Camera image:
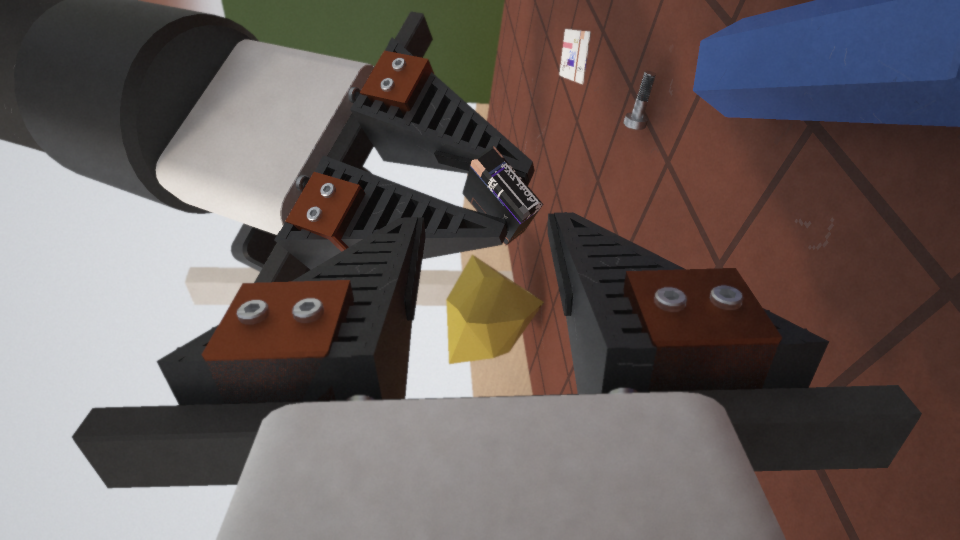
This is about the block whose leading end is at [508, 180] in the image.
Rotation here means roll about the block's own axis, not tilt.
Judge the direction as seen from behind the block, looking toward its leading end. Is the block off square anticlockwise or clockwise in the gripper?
anticlockwise
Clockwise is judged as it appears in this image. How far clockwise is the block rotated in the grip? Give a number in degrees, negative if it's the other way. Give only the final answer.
27
